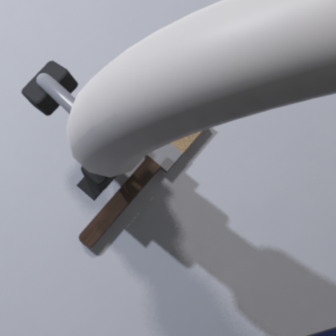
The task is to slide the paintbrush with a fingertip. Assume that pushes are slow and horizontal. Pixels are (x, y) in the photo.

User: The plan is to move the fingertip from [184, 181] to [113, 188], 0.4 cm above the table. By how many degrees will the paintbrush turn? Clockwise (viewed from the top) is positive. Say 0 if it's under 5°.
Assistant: 15

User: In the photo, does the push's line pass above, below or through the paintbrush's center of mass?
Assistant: Below it

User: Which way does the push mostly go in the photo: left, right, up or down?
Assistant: left
